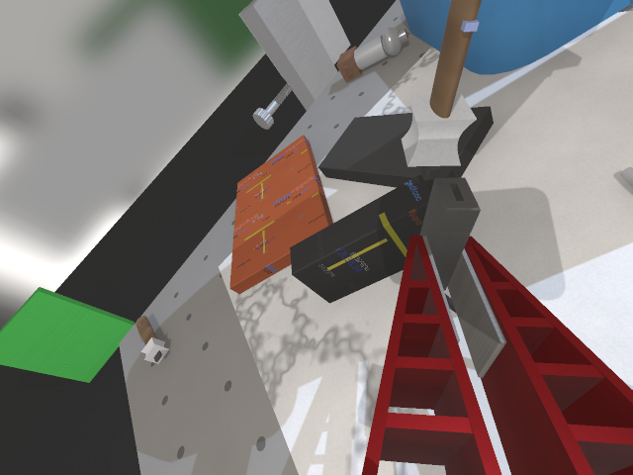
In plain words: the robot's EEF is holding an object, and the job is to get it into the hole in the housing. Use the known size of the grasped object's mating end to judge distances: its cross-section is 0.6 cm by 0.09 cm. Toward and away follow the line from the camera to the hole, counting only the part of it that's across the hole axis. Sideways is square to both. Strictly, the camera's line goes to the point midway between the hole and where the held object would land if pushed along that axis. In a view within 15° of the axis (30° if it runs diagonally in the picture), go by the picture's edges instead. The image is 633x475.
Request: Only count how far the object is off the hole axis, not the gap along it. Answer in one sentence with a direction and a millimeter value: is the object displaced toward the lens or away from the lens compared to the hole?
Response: It is displaced 2.8 mm away from the lens.

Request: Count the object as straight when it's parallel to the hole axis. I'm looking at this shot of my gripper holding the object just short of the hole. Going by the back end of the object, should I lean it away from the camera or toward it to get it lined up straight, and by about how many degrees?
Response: Away from the camera, 2.0°

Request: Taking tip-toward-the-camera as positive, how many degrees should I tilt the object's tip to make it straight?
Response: 2.0 degrees

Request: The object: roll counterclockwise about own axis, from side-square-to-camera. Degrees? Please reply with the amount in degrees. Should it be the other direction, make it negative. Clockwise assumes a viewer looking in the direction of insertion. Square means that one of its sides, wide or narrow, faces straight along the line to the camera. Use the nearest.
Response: +17.2

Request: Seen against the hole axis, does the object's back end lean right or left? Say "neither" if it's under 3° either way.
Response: neither
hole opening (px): (456, 191)
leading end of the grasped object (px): (423, 174)
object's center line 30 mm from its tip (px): (456, 38)
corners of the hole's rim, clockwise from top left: (449, 183), (456, 183), (464, 200), (456, 200)
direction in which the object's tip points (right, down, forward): [0.08, 0.67, 0.74]
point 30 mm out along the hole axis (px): (504, 50)
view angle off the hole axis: 55.0°
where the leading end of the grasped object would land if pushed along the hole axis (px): (422, 179)
